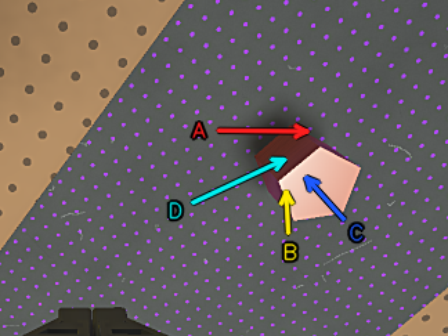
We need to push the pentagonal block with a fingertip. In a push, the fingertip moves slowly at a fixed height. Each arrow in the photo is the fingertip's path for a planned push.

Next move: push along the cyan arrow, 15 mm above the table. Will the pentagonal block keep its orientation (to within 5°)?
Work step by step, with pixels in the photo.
The push goes from (193, 202) to (284, 159).
In the photo, it goes mostly right.
The center of mass is at (303, 173). Projected to the push's height, it's at (300, 169).
The push's line passes above the center of mass.
Pushing right, above the center of mass, turns it clockwise.
Answer: No
